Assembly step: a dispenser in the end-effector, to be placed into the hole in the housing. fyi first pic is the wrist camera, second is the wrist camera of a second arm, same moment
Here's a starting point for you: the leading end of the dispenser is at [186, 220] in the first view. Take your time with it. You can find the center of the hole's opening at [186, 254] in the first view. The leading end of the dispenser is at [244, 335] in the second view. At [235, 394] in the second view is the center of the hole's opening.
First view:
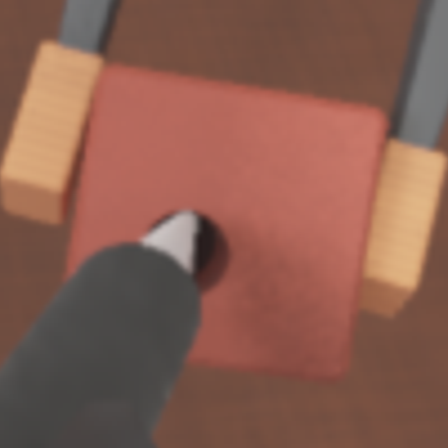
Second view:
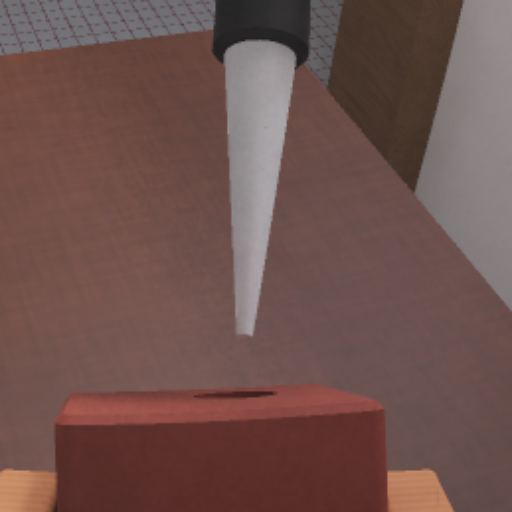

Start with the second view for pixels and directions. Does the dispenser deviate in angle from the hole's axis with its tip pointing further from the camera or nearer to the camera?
nearer

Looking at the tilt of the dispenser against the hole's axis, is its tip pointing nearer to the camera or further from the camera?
nearer

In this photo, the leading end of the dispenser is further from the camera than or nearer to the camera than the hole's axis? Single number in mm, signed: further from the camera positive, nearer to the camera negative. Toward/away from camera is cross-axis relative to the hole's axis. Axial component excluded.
-4.4

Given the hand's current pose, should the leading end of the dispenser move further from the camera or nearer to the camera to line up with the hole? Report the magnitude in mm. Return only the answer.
4.4 mm further

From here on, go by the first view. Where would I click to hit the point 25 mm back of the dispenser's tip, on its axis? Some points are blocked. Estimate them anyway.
[156, 269]

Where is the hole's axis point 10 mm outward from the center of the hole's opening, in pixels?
[188, 258]

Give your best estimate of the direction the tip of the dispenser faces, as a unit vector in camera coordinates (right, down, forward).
[0.02, -0.20, 0.98]

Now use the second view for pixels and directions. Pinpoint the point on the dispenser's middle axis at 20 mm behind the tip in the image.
[253, 191]

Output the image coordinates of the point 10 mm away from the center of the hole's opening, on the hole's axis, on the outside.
[232, 320]

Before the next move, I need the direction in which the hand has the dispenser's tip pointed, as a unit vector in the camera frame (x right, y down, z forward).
[-0.07, 0.86, -0.50]

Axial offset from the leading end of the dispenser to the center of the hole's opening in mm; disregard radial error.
8.0 mm

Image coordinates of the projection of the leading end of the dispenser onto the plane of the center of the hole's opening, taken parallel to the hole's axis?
[246, 397]

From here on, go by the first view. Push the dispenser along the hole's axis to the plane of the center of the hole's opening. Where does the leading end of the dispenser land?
[184, 218]
